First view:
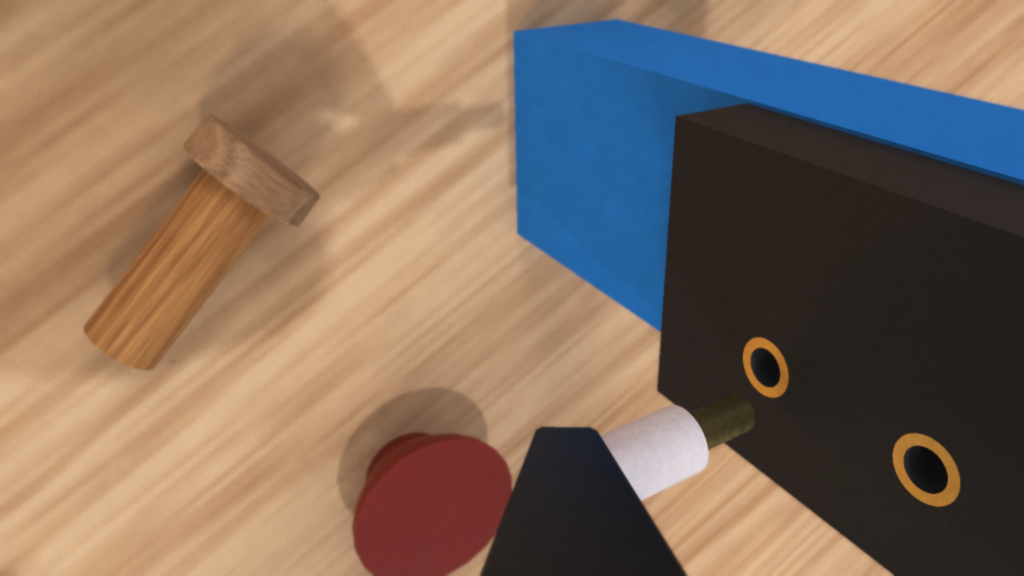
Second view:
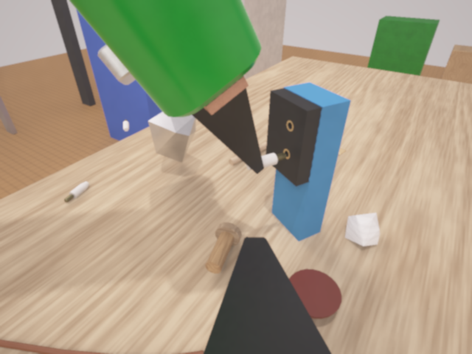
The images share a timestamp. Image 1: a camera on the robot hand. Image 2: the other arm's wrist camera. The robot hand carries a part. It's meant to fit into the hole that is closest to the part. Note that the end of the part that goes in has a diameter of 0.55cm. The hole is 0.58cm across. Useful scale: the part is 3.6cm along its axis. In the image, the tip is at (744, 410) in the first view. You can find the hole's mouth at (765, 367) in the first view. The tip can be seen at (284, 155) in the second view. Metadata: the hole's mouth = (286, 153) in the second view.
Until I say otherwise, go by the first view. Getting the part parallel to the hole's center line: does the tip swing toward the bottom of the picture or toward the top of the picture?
Down
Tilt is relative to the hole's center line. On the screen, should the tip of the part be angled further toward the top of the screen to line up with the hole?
No
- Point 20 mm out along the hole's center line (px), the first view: (650, 408)
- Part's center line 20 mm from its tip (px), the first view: (629, 463)
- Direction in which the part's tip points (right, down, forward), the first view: [0.85, -0.28, 0.44]
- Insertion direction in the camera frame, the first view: [0.88, -0.23, 0.42]
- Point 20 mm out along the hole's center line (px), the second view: (266, 159)
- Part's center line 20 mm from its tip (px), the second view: (264, 161)
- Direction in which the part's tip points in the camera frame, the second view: [0.86, -0.25, 0.43]
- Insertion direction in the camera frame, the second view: [0.88, -0.27, 0.38]
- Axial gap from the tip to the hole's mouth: 5 mm
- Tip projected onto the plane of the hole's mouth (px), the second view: (290, 154)
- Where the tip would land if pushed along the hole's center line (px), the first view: (771, 399)
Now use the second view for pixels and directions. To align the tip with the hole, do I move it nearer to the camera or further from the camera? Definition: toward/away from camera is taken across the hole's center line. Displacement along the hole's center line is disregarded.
Further
